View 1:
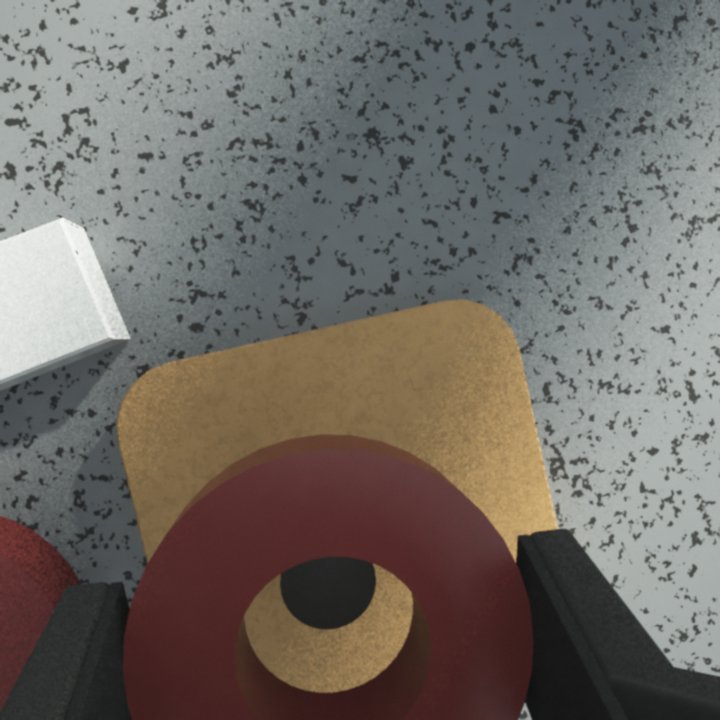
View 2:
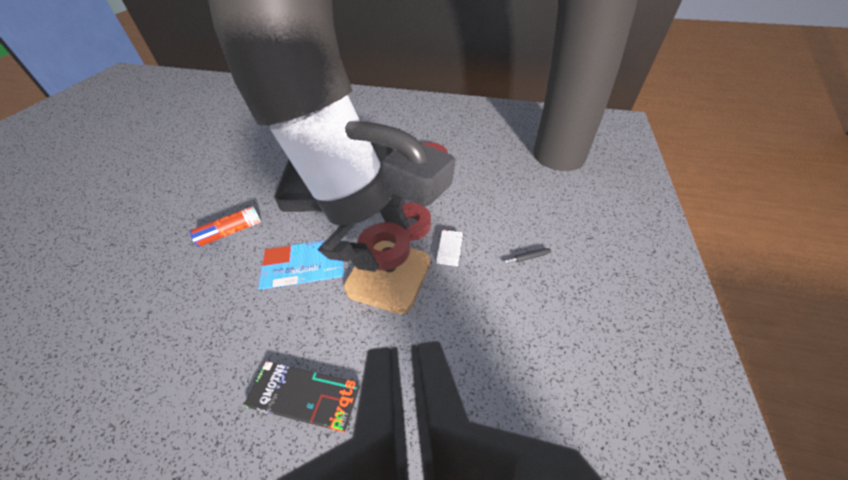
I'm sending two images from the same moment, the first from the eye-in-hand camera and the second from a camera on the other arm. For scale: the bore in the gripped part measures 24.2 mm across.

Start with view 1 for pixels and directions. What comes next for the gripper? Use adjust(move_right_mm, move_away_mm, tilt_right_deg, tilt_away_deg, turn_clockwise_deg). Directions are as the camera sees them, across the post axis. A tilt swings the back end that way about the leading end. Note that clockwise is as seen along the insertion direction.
adjust(0.3, -3.5, 0, 0, 0)
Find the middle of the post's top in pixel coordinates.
(328, 582)
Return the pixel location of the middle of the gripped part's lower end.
(329, 609)
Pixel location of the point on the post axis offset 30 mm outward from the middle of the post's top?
(341, 694)
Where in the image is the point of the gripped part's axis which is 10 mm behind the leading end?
(332, 642)
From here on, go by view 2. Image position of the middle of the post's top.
(387, 252)
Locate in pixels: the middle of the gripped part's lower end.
(384, 250)
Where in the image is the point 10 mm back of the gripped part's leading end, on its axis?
(383, 243)
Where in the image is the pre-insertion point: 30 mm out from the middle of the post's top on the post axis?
(384, 231)
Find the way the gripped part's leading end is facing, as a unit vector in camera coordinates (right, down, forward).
[0.02, 0.67, 0.74]
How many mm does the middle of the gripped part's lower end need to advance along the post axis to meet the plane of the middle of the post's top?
1.3 mm
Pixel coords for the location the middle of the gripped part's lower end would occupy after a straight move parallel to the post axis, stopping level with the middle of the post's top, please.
(384, 250)
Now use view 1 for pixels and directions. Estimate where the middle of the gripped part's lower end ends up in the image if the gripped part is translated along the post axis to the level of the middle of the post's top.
(329, 605)
